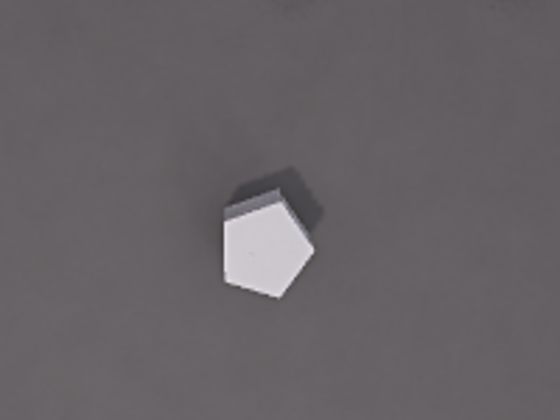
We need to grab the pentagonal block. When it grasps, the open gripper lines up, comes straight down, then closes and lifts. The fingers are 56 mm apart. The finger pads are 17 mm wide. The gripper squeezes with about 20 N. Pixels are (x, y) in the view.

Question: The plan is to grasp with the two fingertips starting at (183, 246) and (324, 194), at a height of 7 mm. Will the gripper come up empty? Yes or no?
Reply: No
